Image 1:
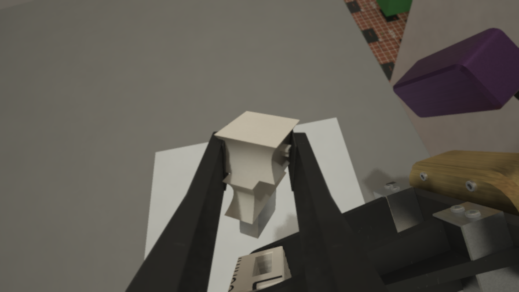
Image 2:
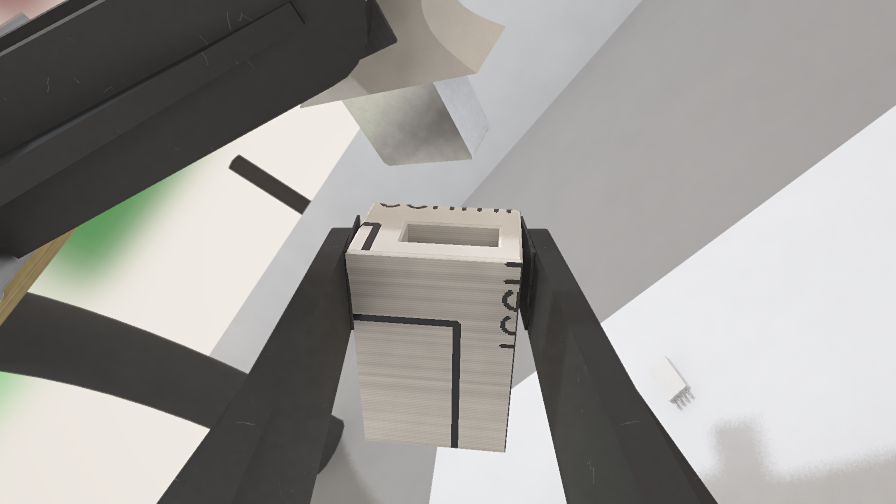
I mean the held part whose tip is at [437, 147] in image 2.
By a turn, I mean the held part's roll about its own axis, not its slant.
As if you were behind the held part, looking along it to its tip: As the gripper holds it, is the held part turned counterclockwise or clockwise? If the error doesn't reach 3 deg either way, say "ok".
Clockwise

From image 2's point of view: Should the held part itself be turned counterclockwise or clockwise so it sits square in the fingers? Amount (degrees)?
Counterclockwise, 23.5 deg

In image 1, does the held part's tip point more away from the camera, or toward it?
Away
